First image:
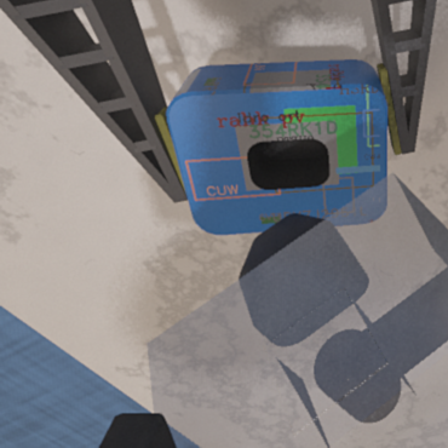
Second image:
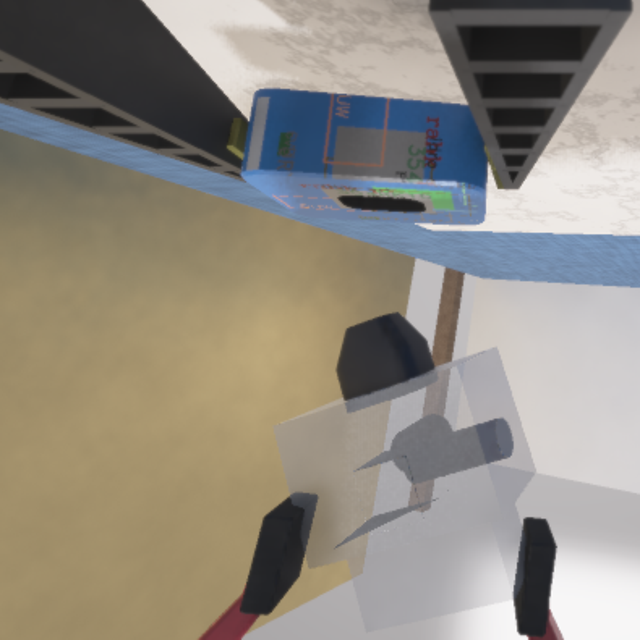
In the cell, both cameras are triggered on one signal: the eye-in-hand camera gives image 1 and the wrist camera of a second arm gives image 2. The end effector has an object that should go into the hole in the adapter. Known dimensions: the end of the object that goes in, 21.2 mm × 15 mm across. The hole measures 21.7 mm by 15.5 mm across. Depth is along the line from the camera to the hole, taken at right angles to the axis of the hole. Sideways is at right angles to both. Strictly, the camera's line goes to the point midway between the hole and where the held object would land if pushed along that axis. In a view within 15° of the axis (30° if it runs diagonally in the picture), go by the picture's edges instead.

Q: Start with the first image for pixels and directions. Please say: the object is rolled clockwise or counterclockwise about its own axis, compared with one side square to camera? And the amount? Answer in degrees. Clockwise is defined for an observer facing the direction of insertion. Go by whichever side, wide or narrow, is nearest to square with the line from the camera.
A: 10° counterclockwise
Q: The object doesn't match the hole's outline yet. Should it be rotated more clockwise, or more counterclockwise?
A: It should be rotated more clockwise.
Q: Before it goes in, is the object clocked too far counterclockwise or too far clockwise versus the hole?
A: counterclockwise
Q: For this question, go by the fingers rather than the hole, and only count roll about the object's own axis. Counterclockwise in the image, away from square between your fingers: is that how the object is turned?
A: Yes
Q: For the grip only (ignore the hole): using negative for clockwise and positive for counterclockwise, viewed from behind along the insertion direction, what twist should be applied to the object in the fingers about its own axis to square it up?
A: -23°
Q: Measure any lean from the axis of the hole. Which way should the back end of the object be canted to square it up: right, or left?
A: It should be canted left.
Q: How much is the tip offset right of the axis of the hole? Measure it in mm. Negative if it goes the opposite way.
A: 0.1
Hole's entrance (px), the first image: (289, 165)
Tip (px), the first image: (282, 237)
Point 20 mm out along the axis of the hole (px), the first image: (284, 208)
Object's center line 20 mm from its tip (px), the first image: (314, 302)
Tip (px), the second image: (372, 320)
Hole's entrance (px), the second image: (383, 204)
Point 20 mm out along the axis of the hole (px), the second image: (376, 279)
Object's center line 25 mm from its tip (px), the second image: (400, 417)
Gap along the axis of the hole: 30.5 mm
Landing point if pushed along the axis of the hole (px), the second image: (383, 204)
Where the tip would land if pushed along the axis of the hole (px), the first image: (289, 165)
